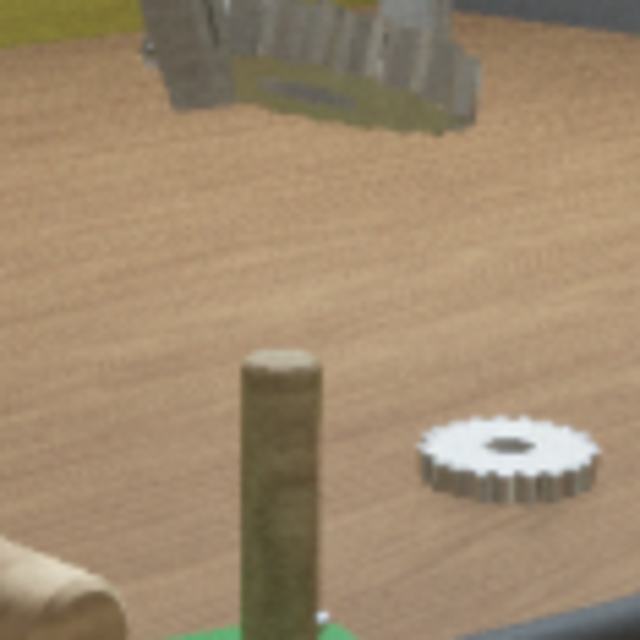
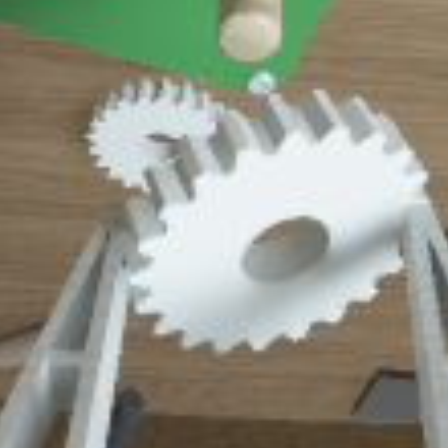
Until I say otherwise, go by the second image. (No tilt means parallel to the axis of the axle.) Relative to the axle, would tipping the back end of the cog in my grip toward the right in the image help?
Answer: No
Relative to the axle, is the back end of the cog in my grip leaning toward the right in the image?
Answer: Yes
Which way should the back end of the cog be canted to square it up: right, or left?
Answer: It should be canted left.
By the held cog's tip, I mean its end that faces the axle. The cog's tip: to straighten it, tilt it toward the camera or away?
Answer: Toward, by 5°.
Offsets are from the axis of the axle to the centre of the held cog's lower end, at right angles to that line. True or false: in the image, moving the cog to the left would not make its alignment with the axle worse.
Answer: True
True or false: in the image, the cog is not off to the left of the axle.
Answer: True
